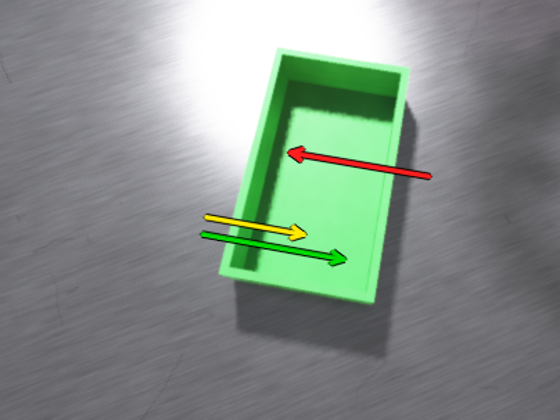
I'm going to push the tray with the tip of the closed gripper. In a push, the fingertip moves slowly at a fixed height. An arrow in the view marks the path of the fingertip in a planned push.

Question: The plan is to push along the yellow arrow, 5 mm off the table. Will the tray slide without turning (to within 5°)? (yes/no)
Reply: no
